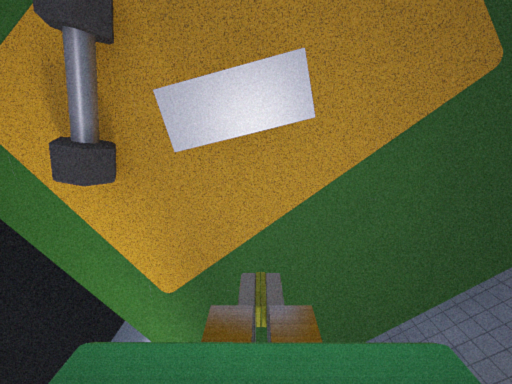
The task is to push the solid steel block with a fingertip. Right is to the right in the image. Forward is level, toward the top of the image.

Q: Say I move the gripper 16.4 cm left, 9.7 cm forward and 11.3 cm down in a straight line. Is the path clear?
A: Yes.
